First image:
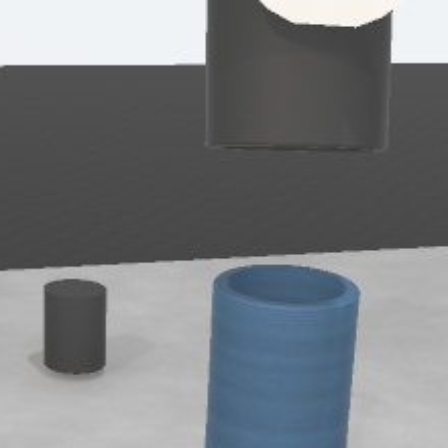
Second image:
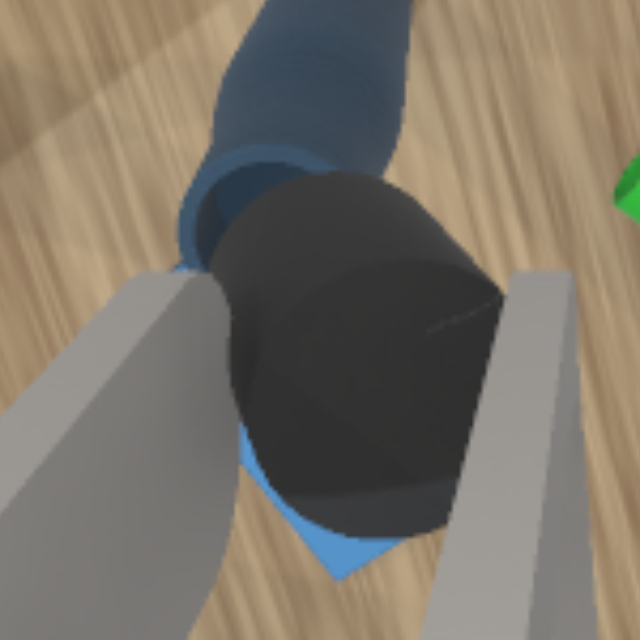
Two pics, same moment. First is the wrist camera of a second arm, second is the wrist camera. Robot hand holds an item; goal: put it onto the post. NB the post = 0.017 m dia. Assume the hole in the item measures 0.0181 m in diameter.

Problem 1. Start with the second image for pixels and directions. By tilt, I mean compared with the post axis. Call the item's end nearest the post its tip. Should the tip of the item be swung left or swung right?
It should be swung right.
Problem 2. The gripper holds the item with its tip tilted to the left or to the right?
The tip is tilted to the left.
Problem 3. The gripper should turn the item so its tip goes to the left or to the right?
So the tip goes to the right.
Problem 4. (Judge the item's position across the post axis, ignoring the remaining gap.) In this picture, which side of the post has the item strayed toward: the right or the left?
It has strayed toward the right.
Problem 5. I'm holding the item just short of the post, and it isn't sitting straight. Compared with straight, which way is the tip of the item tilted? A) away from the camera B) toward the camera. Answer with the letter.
A
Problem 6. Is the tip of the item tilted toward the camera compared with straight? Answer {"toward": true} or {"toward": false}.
{"toward": false}
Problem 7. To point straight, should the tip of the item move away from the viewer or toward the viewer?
toward
